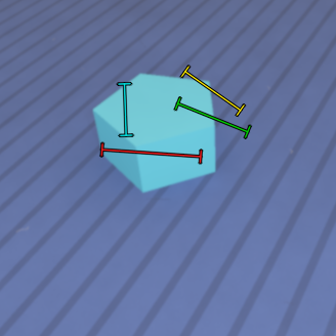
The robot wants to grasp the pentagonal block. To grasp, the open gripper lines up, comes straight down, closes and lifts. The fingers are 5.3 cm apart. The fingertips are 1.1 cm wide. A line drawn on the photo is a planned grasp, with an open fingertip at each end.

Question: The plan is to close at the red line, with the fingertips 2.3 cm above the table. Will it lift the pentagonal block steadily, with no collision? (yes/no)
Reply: no
